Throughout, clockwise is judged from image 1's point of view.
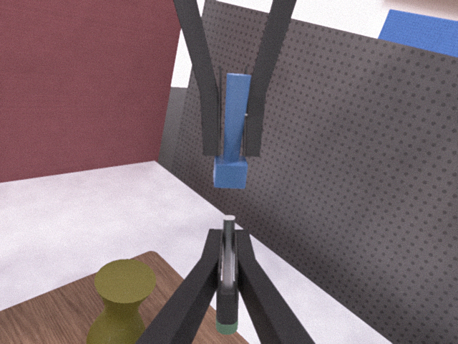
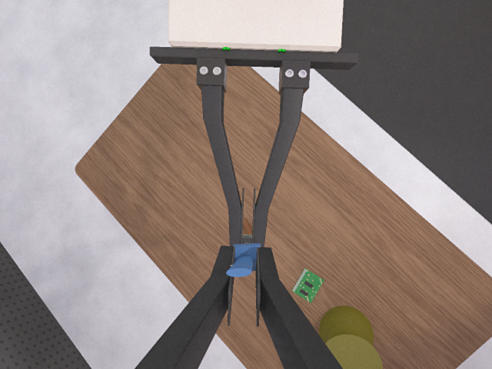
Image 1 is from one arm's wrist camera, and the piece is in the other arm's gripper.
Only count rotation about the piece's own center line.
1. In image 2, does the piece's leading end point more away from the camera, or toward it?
Away
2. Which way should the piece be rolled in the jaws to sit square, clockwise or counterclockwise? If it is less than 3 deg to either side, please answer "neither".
Clockwise
